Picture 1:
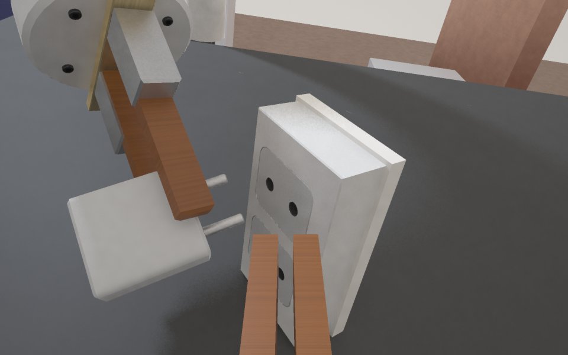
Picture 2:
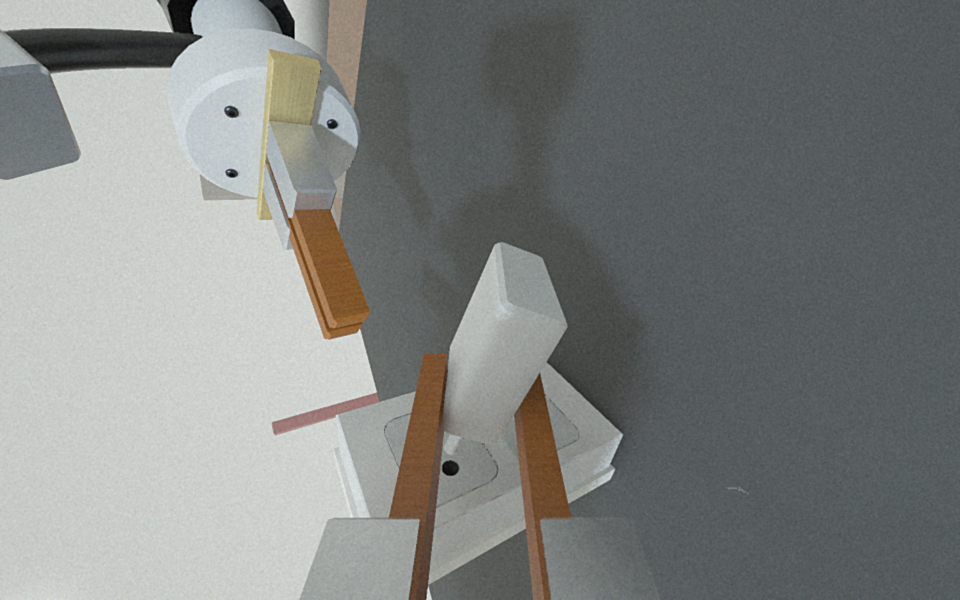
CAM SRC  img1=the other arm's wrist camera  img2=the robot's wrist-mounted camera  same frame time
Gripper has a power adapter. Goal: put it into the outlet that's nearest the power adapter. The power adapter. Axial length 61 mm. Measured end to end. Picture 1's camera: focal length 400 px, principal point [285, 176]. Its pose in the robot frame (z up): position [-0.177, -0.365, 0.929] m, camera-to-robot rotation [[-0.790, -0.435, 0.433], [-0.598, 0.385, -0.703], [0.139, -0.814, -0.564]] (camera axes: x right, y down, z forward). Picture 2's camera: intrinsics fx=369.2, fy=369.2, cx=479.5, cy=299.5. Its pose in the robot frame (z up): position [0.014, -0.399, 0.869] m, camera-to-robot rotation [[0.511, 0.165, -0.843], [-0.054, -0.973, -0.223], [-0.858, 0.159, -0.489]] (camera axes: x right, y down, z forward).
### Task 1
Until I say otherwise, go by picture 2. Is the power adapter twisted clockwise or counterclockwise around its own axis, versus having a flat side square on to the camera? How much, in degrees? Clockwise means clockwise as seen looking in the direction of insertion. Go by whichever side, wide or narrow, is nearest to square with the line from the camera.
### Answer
Counterclockwise, 17°
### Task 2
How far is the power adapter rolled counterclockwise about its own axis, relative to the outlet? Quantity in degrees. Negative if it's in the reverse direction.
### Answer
-30
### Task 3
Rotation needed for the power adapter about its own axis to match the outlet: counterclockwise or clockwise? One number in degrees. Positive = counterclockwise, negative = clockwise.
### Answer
30
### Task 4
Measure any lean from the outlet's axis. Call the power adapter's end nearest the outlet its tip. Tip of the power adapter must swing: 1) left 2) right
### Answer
2
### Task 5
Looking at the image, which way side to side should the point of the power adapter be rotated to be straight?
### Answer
Right
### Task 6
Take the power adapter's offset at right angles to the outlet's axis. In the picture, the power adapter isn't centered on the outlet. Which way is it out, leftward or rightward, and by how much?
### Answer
Rightward, 3.7 mm
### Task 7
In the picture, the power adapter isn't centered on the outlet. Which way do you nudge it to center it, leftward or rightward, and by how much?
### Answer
Leftward, 3.7 mm
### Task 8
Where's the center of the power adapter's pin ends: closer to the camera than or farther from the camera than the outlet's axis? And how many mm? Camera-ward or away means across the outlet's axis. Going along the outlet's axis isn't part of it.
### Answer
Closer, 6.2 mm
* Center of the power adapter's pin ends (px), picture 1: [234, 197]
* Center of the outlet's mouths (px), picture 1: [281, 196]
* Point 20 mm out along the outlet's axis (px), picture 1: [241, 208]
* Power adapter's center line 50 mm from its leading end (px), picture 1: [114, 241]
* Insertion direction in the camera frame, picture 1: [0.82, -0.22, 0.52]
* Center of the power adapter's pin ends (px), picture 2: [451, 426]
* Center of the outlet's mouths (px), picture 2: [439, 447]
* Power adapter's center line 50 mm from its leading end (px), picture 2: [511, 308]
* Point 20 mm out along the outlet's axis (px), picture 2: [442, 409]
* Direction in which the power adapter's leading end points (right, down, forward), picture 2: [-0.37, 0.81, 0.46]
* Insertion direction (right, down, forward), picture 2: [-0.12, 0.86, 0.49]
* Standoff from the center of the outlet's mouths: 19.2 mm
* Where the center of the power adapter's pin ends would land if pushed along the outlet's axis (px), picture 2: [447, 463]
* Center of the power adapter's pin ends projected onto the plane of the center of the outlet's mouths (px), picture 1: [272, 187]
